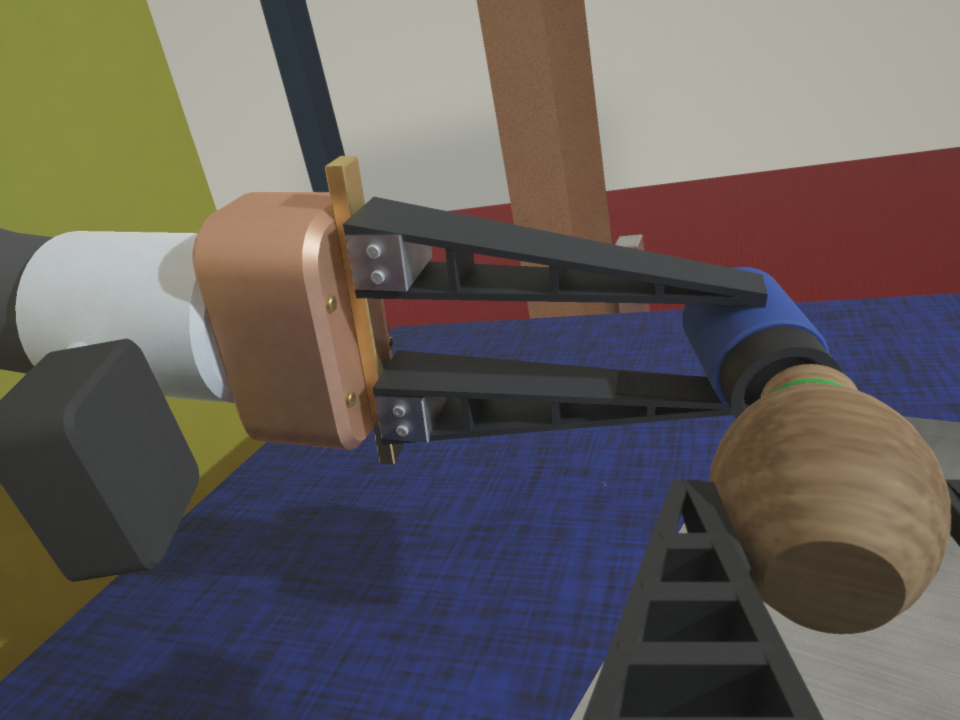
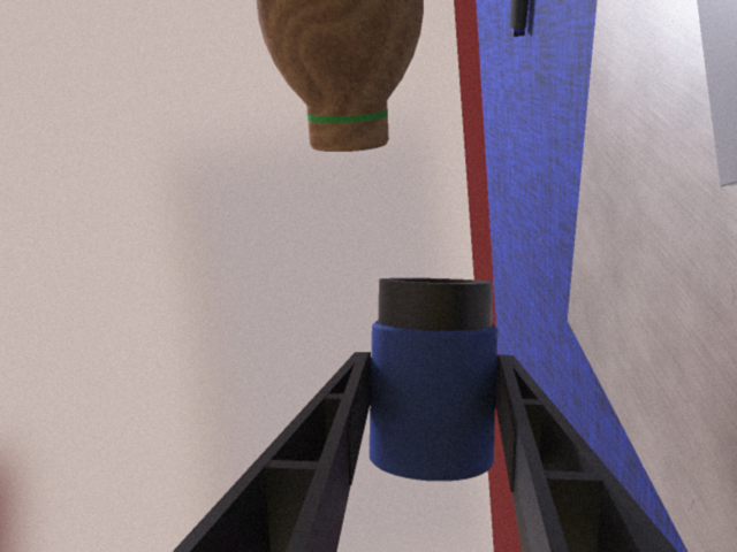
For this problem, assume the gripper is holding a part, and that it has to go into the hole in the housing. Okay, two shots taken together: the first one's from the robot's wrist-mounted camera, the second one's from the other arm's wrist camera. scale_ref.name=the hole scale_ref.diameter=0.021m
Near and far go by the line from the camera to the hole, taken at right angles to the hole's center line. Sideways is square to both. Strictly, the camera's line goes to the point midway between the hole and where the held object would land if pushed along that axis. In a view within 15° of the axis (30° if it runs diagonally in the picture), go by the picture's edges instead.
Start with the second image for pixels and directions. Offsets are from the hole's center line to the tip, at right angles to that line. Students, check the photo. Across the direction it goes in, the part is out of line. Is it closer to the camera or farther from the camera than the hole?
Closer

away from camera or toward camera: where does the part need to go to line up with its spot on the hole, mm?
away from camera, 9.3 mm

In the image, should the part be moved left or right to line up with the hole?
Right

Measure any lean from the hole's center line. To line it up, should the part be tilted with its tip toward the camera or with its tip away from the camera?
Tilt it 19° with its tip toward the camera.

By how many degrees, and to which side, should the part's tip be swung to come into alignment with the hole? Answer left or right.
4 degrees, left

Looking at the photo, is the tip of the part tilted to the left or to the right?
To the right.

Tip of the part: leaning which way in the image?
Right
